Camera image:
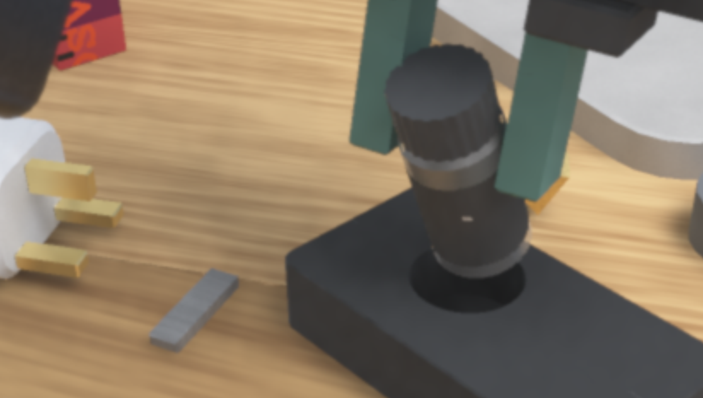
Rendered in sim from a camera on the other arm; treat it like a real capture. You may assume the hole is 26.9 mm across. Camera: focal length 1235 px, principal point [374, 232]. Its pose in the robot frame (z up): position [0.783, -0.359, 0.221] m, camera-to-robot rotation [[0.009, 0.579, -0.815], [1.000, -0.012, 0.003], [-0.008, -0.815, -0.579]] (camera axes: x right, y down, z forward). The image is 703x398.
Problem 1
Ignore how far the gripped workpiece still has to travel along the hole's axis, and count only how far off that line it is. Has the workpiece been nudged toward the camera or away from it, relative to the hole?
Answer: Away from it
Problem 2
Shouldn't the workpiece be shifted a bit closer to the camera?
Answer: Yes
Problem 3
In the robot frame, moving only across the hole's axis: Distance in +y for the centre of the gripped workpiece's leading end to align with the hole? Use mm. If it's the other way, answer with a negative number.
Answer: -4
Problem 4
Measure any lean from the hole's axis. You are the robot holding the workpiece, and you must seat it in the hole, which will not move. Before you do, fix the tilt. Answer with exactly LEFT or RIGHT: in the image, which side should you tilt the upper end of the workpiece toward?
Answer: RIGHT
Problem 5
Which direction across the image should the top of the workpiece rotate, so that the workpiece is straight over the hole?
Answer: Right
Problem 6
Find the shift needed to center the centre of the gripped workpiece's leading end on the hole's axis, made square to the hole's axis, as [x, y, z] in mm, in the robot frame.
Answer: [5.7, -3.9, 0.0]
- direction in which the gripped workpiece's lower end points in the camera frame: [0.24, 0.62, 0.74]
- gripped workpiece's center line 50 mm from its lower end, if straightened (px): [493, 47]
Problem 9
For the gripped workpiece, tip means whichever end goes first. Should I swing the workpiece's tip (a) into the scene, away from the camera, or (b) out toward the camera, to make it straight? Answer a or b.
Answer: b
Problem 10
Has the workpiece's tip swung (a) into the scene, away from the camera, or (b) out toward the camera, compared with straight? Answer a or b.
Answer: a
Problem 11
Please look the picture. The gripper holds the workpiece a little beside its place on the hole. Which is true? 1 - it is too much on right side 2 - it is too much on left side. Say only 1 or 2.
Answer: 1
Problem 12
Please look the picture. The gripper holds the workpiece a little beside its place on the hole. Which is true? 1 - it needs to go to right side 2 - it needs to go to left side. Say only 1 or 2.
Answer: 2
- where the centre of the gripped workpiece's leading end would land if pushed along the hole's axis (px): [482, 261]
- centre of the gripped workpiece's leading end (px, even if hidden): [483, 242]
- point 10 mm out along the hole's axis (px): [468, 241]
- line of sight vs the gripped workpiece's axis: 40°
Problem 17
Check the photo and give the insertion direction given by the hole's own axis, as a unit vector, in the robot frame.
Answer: [0.00, 0.00, -1.00]
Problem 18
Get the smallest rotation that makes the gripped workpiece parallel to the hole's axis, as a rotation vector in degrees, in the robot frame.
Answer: [-14, -14, 0]
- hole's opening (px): [467, 276]
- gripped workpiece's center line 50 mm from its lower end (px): [439, 88]
